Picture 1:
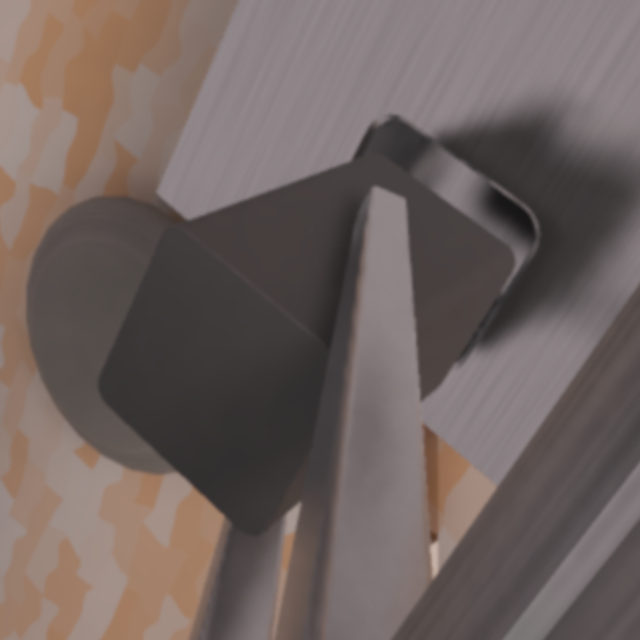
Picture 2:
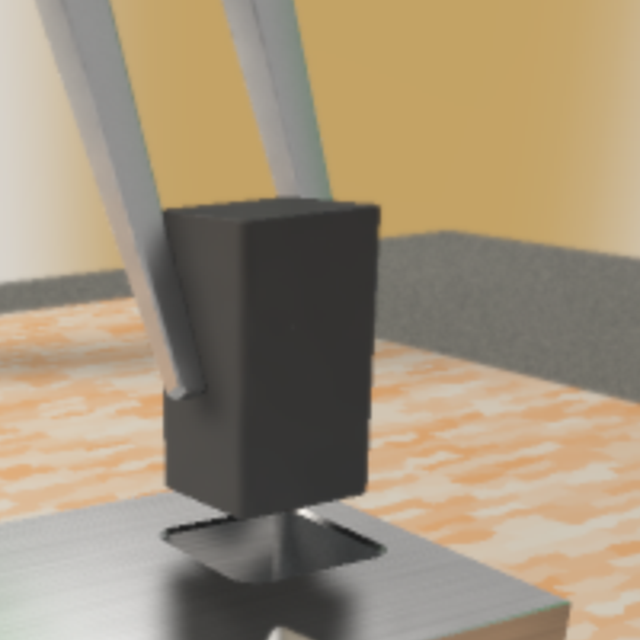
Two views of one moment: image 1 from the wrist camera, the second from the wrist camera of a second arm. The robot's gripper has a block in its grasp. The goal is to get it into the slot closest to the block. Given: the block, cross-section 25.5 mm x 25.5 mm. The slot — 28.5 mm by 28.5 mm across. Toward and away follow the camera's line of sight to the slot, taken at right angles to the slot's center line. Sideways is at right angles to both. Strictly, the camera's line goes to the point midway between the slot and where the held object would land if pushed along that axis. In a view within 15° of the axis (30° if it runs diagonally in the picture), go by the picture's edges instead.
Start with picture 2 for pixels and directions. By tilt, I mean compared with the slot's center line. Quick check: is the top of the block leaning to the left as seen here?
Yes.
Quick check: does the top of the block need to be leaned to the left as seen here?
No.
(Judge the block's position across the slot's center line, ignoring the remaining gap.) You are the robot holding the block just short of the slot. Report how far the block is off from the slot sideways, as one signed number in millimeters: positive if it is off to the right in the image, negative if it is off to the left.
-1.5 mm
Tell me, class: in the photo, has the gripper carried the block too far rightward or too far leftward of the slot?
It has carried it too far leftward.
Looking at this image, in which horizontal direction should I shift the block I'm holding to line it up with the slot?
To the right.
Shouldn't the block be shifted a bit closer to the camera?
Yes
